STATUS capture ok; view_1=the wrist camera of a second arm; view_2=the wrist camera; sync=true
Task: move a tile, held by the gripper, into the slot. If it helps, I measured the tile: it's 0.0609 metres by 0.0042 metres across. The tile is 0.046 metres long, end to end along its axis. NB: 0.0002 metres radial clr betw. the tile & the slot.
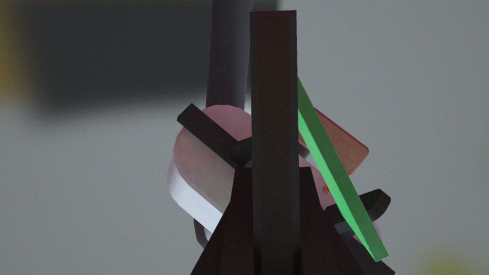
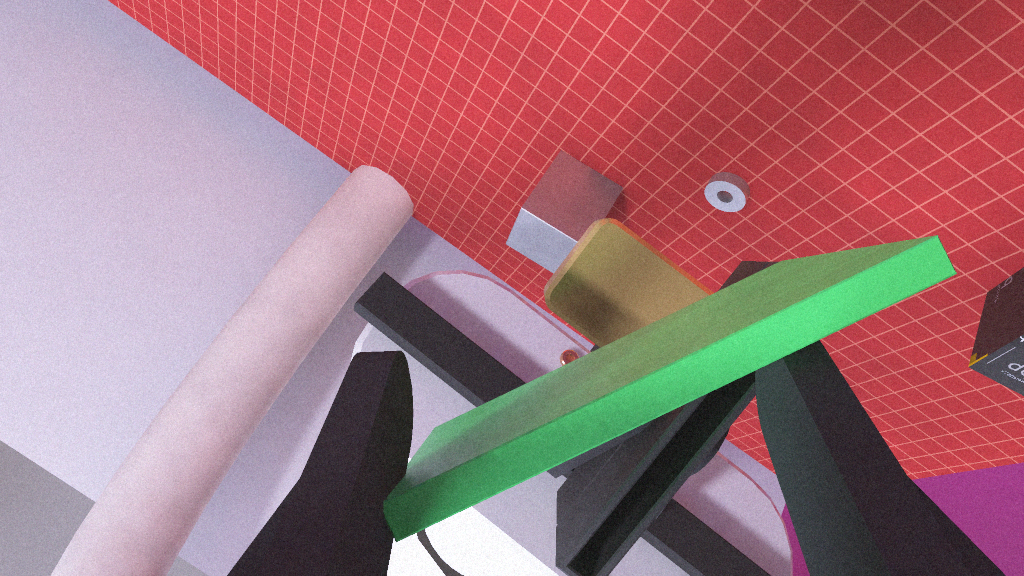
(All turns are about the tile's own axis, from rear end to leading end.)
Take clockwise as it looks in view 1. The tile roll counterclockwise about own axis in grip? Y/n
No
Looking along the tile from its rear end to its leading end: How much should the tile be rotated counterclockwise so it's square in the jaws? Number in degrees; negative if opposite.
-23.2
